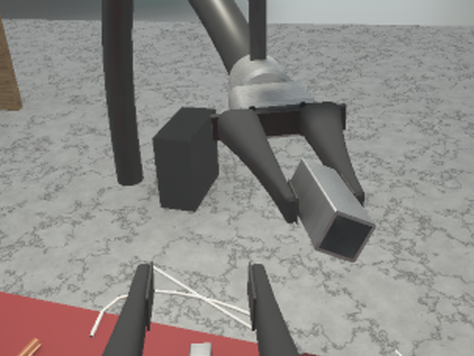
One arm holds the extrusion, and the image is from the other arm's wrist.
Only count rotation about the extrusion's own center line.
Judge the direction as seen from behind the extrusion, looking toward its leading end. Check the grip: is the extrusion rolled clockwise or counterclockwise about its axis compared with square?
counterclockwise
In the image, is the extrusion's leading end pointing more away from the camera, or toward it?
toward
